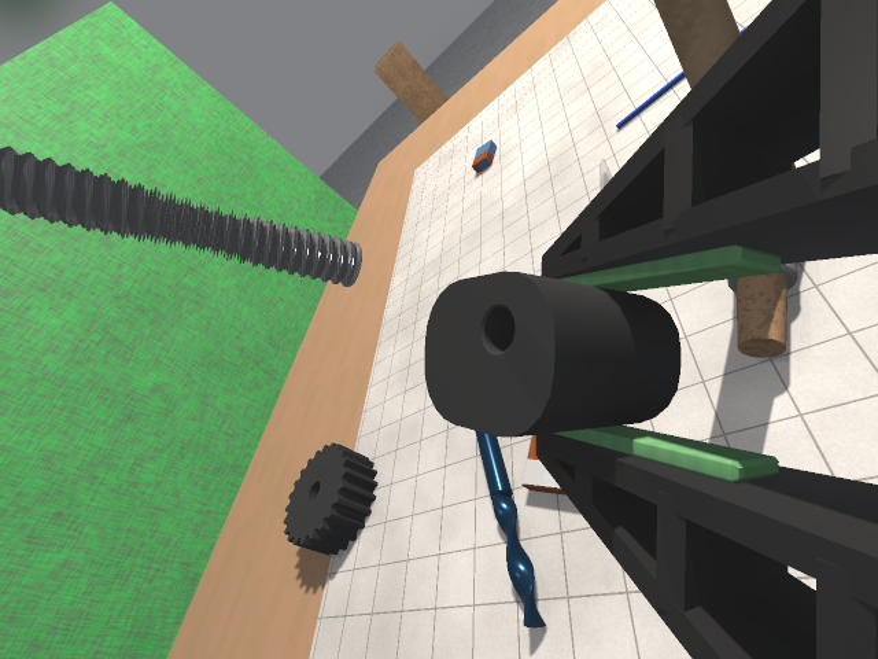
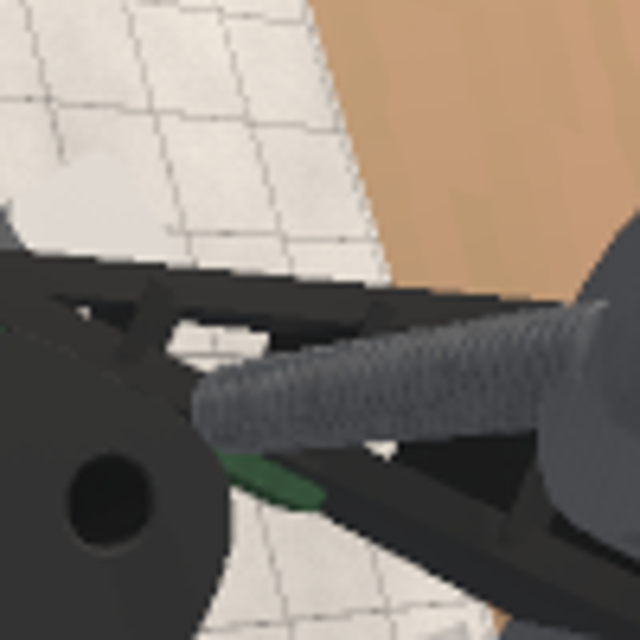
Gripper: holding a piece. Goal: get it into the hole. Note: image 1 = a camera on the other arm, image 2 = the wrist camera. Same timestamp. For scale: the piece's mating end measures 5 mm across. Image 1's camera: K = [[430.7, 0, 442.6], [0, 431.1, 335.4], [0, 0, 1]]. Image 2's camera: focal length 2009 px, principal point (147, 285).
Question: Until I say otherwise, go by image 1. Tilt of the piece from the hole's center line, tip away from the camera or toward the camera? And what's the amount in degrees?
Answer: 4 deg toward
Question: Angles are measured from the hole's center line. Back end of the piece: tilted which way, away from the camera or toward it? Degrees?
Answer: Away from the camera, 4°
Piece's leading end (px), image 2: (230, 408)
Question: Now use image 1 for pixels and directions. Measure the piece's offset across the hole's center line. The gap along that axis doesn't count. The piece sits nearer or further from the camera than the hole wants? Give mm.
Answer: Further, 4 mm.
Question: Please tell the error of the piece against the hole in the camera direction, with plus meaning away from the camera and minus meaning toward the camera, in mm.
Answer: +4 mm
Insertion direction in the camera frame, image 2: [-0.41, 0.00, 0.91]
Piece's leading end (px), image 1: (354, 265)
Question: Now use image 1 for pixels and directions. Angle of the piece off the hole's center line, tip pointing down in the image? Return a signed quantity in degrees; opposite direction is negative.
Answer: 5
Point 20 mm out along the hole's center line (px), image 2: (259, 541)
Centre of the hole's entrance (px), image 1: (497, 329)
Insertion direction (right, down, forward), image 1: [0.82, 0.05, 0.57]
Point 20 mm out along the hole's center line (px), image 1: (341, 316)
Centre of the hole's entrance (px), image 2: (110, 503)
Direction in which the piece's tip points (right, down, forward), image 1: [0.84, 0.15, 0.52]
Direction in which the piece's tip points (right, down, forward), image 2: [-0.40, 0.11, 0.91]
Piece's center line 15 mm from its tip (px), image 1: (194, 226)
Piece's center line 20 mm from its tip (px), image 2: (429, 383)
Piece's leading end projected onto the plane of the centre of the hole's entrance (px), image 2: (104, 393)
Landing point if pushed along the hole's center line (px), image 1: (480, 285)
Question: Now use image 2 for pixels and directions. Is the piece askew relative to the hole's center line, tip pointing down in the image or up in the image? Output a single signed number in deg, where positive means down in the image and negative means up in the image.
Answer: 6
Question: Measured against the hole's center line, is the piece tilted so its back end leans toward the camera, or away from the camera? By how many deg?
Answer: 1 deg toward
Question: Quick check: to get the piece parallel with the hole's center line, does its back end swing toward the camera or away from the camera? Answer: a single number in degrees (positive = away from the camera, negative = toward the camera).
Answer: 1
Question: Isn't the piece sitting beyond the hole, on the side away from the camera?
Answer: No
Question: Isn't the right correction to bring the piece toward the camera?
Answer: No
